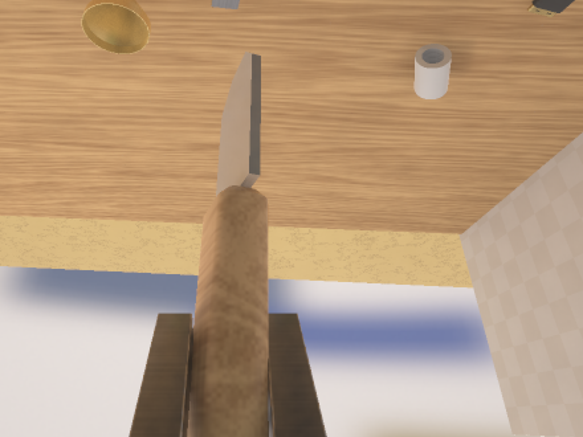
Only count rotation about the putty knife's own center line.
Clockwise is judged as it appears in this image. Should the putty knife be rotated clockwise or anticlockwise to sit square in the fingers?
Anticlockwise
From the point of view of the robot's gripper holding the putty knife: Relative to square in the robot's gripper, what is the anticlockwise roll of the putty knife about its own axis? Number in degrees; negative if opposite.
-16
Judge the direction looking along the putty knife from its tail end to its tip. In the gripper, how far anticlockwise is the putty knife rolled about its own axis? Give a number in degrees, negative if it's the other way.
-16
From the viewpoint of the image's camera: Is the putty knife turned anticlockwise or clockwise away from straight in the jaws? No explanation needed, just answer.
Clockwise
